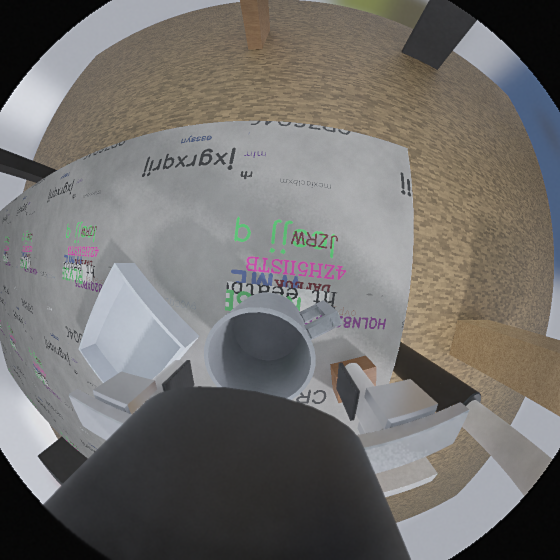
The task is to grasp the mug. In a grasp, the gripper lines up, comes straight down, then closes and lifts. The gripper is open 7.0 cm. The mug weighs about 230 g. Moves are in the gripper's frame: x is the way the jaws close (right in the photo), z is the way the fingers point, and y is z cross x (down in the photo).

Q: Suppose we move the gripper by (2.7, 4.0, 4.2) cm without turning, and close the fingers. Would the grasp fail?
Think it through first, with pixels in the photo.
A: Open fingertips: (259, 394) and (353, 390)
Their height above the table: 10.0 cm
Way in: clear.
Between the pads: nothing. They close 1.1 cm short of it.
Answer: Yes
